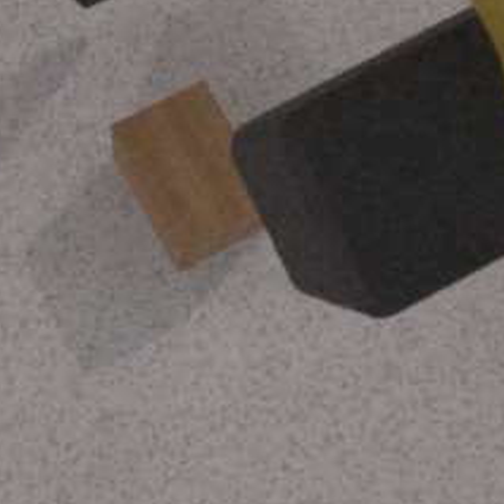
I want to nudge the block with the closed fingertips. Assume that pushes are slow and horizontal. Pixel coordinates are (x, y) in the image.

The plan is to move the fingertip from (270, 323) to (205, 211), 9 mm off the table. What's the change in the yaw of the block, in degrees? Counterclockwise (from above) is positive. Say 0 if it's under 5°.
0
